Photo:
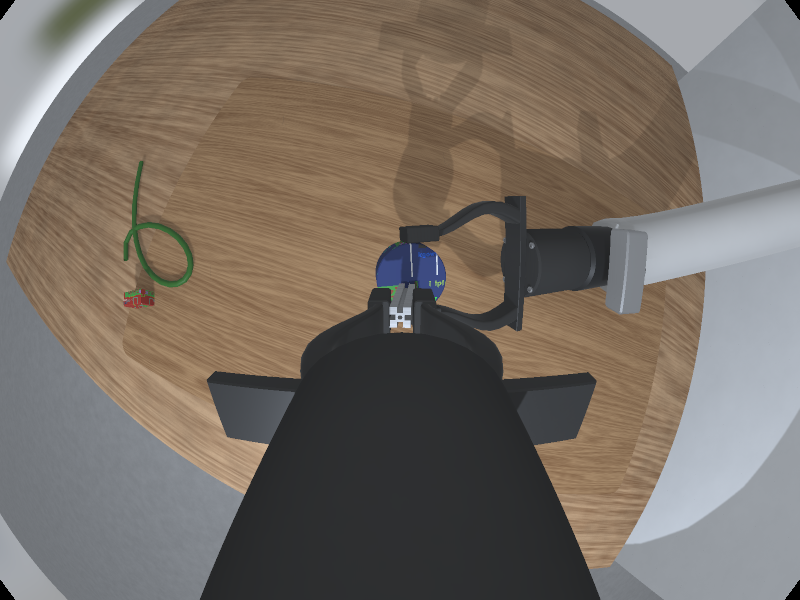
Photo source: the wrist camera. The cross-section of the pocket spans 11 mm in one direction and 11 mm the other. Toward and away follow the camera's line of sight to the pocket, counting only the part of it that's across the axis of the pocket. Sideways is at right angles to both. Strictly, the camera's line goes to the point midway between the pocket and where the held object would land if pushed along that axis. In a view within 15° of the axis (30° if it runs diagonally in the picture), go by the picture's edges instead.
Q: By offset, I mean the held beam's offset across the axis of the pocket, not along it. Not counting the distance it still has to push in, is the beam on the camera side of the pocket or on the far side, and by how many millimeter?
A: On the camera side, 3.0 mm.
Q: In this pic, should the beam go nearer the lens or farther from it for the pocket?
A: Farther
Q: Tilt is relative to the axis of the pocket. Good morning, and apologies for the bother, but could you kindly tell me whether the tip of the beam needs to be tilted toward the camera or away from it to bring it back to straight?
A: Toward
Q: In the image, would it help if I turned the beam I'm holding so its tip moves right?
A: No
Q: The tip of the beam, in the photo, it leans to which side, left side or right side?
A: right
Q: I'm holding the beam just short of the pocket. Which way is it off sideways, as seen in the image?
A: Left.
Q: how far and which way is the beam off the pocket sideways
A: 2.7 mm left
